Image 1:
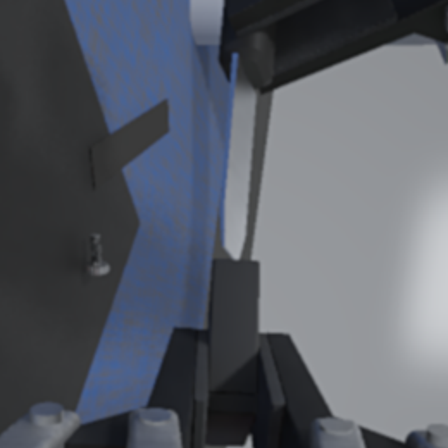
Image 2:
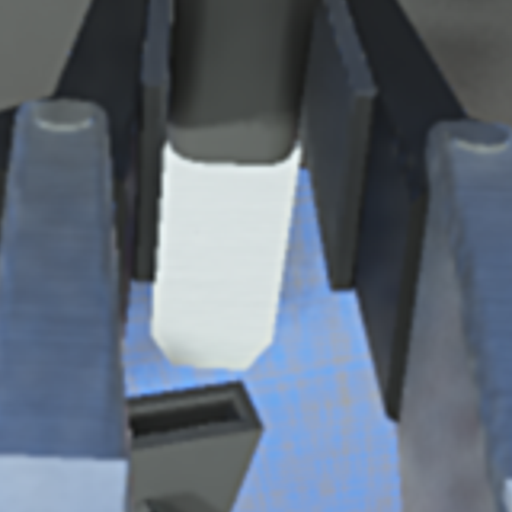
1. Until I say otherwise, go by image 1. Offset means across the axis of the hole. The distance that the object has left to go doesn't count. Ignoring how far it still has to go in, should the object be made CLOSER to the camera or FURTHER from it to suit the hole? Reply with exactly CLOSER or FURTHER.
CLOSER
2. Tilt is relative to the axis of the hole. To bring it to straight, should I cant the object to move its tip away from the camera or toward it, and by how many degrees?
Tip toward the camera, 11°
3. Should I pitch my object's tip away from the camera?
No.
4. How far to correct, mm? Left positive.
-0.7 mm
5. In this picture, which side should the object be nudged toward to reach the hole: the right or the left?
It should be nudged toward the right.
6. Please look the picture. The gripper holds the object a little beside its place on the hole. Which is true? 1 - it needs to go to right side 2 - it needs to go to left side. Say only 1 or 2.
1
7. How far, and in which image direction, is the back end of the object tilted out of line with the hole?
2° to the right
